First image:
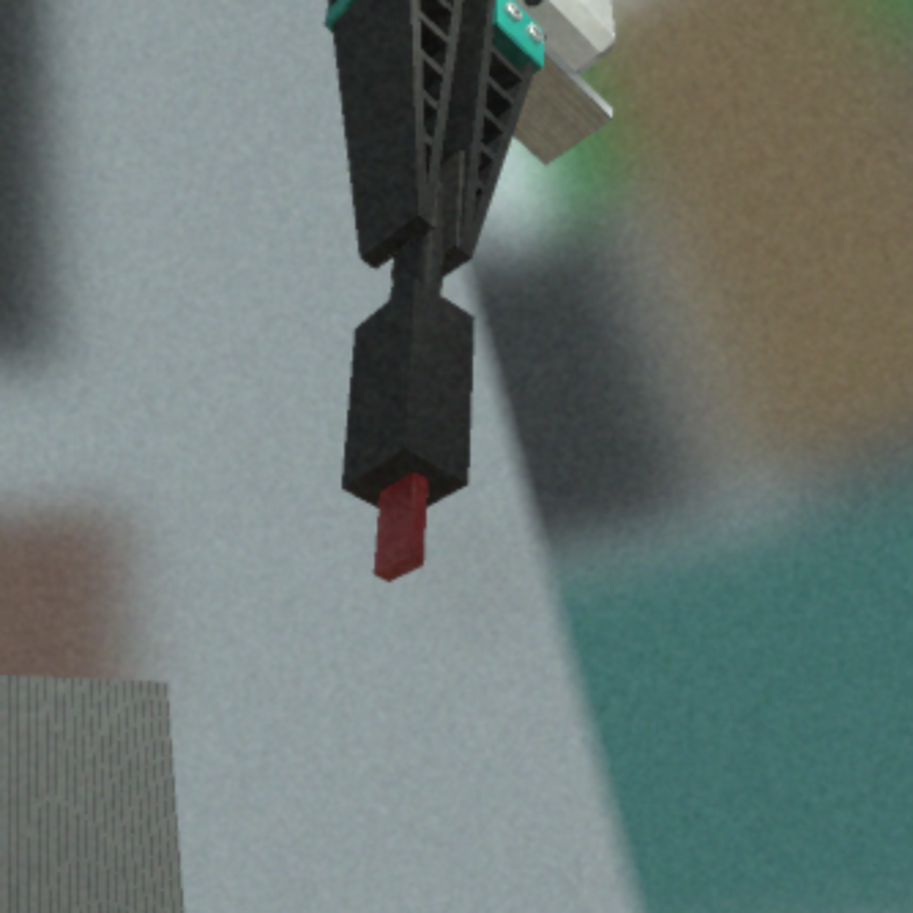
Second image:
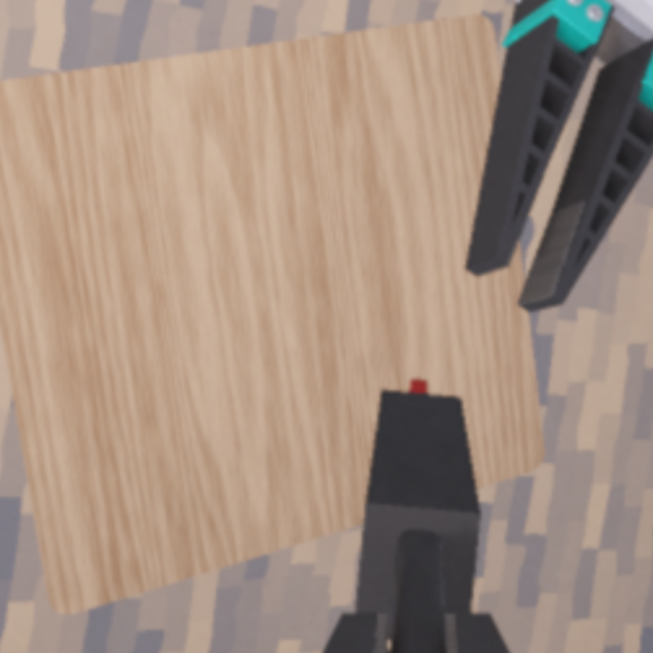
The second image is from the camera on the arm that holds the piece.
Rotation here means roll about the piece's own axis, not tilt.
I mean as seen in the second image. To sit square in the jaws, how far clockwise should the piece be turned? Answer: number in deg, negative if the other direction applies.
-5
